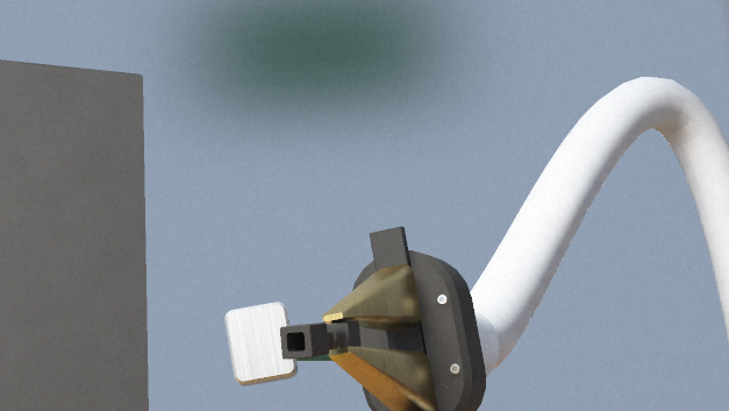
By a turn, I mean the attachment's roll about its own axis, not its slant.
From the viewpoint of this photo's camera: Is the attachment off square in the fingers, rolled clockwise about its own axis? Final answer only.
Yes
